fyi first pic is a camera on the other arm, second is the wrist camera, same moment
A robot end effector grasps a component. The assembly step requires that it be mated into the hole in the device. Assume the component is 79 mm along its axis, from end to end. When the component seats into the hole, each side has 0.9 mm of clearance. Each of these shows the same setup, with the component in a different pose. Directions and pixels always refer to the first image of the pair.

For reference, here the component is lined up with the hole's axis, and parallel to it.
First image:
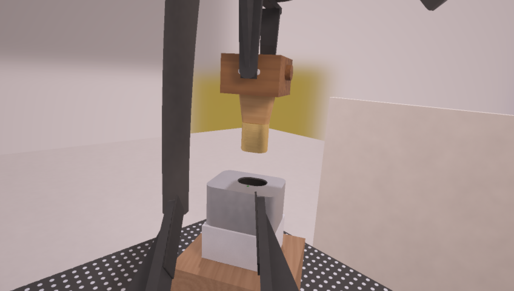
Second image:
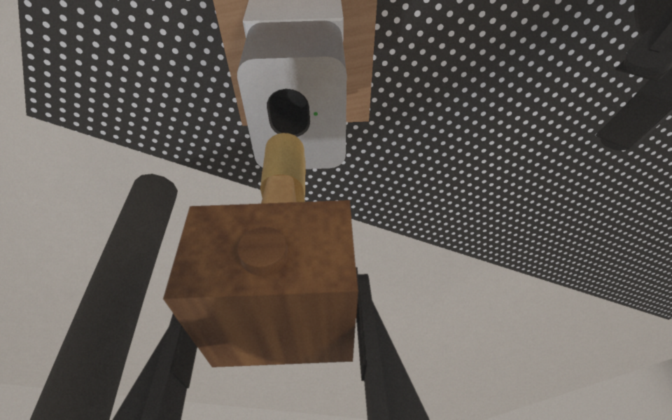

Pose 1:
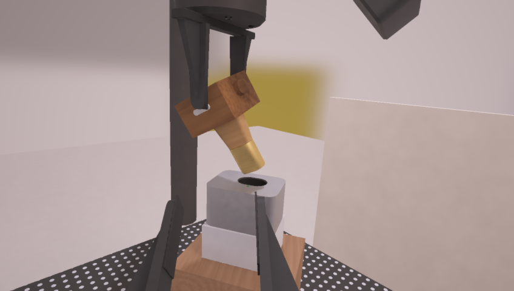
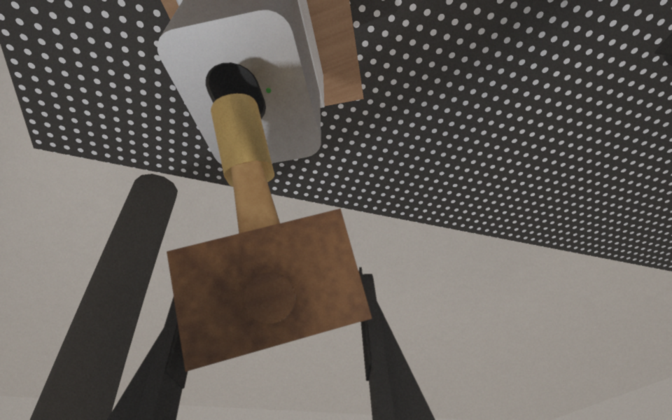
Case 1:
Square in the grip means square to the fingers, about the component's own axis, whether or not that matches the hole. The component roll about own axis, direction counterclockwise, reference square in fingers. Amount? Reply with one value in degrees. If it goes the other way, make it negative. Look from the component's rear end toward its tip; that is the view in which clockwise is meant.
-3
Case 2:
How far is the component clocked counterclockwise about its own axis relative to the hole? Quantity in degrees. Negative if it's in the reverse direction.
-10
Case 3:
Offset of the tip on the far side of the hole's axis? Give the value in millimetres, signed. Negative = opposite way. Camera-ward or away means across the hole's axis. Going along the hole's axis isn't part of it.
-2.5
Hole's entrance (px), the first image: (252, 181)
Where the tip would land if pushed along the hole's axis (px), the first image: (253, 182)
